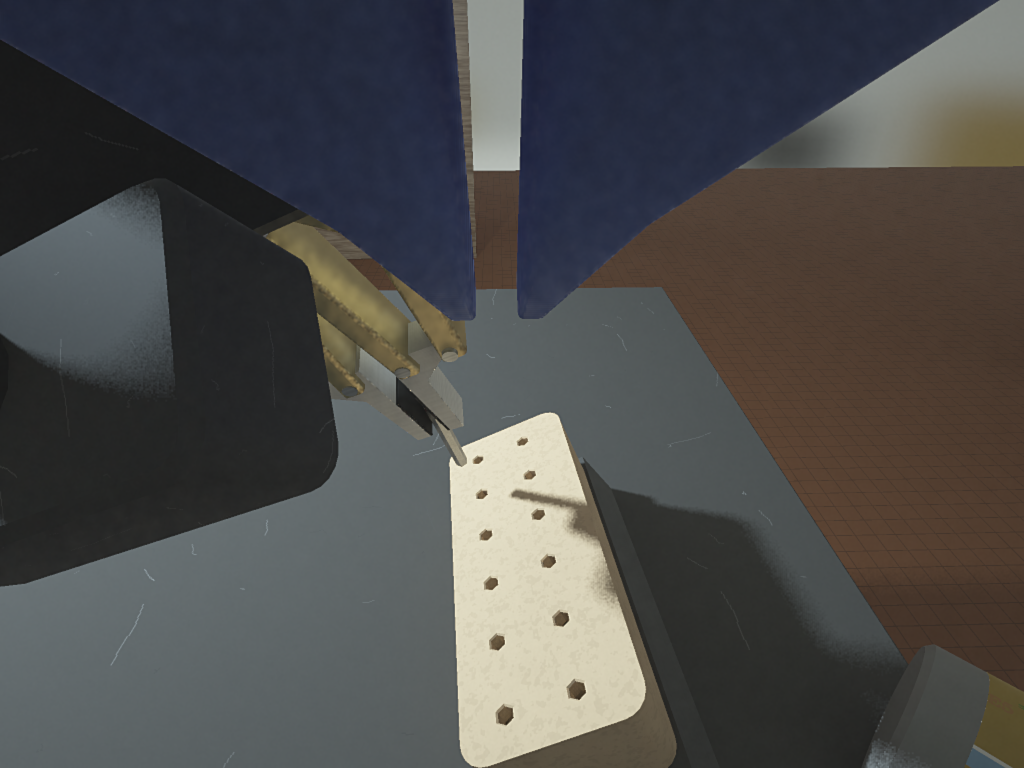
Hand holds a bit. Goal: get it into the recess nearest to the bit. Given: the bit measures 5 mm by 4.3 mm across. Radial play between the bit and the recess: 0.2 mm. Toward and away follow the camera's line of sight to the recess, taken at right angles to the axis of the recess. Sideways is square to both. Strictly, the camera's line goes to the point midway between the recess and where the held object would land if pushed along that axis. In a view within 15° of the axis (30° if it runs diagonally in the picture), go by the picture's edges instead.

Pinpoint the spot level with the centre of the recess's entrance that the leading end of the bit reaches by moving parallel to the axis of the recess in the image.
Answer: (482, 493)
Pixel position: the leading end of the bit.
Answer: (462, 461)
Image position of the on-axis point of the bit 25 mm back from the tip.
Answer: (443, 428)
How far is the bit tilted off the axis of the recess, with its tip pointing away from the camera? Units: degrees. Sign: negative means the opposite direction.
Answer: 21
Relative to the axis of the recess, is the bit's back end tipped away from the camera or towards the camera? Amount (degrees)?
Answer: towards, 21 deg
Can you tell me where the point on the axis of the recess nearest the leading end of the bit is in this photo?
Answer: (461, 462)
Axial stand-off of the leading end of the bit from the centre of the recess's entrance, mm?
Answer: 19.2 mm
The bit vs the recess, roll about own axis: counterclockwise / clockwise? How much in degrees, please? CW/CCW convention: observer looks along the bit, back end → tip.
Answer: Hard to tell from this view: somewhere between 33 deg clockwise and 2 deg clockwise. A closer look or another angle would help.
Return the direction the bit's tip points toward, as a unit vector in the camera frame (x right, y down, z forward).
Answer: [0.20, 0.59, 0.78]
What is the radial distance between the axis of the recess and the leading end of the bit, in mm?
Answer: 0.1 mm
